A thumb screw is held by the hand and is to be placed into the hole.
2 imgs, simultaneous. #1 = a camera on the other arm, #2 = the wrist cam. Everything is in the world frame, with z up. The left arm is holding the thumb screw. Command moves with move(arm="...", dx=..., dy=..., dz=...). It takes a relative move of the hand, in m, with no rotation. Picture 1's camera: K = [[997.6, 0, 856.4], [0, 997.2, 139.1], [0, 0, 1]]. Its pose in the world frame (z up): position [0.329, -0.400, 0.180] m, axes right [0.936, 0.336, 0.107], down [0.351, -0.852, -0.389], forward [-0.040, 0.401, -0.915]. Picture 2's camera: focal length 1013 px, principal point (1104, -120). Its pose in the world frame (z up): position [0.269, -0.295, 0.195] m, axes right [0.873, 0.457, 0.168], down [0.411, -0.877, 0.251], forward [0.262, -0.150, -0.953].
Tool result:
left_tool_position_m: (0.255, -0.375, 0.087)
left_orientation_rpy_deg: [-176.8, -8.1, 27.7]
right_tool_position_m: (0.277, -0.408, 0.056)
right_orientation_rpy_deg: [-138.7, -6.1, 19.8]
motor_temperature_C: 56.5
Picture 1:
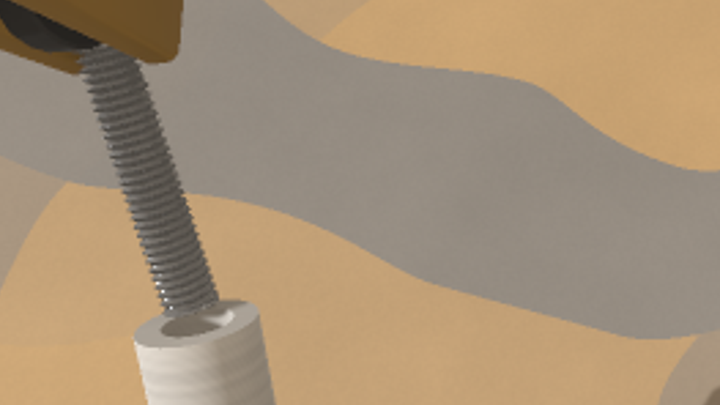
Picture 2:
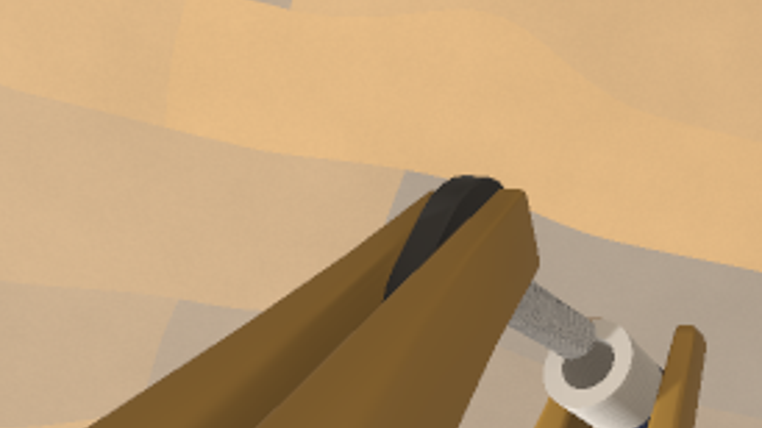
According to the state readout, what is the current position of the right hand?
(0.277, -0.408, 0.056)

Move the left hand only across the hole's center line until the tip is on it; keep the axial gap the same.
move(arm="left", dx=0.002, dy=-0.001, dz=0.002)
